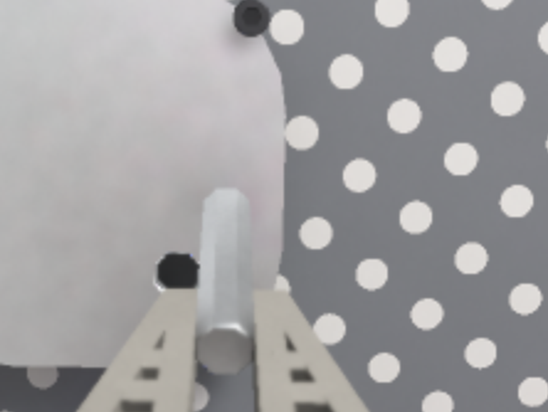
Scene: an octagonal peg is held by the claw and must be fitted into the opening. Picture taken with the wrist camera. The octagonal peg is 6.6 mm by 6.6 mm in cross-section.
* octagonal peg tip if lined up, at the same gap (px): [173, 288]
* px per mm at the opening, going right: 6.3

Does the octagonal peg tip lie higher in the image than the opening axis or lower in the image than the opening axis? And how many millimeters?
11.8 mm higher

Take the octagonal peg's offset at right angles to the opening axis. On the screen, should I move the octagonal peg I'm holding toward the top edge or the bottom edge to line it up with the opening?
bottom
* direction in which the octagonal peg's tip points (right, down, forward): [0.01, -0.52, 0.85]

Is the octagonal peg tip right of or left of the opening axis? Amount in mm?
7.8 mm right

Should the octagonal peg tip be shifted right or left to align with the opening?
left

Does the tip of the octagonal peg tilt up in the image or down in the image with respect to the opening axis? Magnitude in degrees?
19° up

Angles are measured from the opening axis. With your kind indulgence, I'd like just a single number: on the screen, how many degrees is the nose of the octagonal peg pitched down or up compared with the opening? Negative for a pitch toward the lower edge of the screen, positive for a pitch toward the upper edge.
+19°
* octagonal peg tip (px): [226, 208]
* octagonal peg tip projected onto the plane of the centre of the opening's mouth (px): [226, 200]
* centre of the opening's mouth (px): [177, 274]
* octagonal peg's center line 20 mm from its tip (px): [225, 278]
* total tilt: 19°
